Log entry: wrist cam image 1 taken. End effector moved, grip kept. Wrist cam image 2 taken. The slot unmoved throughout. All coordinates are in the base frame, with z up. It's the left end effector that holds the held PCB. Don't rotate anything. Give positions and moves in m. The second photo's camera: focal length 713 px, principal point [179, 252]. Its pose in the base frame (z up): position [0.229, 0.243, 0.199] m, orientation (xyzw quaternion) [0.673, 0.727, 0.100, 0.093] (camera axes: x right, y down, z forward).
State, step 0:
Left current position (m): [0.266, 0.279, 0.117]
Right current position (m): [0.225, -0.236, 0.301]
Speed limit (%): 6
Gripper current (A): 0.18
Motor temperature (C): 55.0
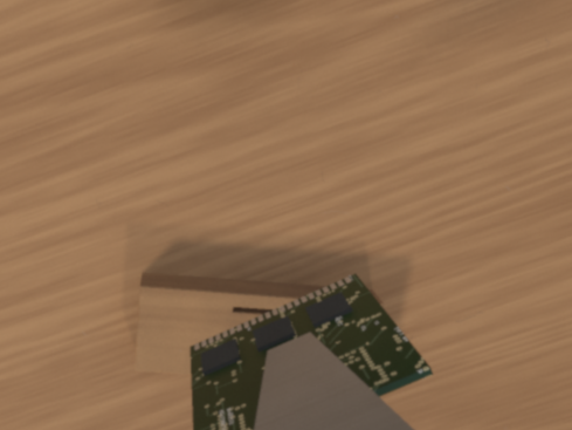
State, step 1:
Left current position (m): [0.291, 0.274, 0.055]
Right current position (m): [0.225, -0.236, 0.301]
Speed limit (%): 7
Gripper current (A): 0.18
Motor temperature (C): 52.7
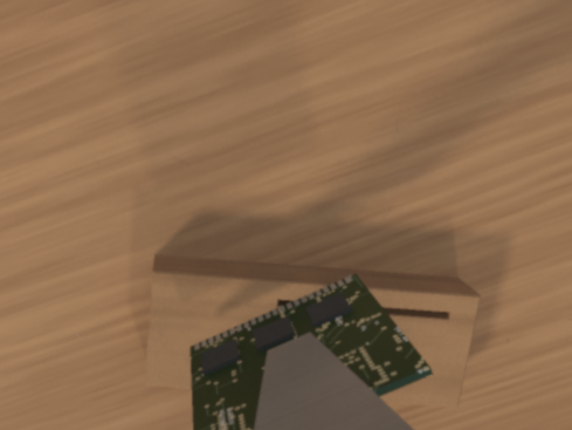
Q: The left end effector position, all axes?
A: [0.291, 0.274, 0.055]

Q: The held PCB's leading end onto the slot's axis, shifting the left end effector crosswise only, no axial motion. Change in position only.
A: [0.000, 0.026, 0.000]

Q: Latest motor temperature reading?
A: 52.7 C

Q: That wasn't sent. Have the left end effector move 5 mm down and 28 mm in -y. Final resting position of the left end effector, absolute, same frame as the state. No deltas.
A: [0.291, 0.246, 0.050]
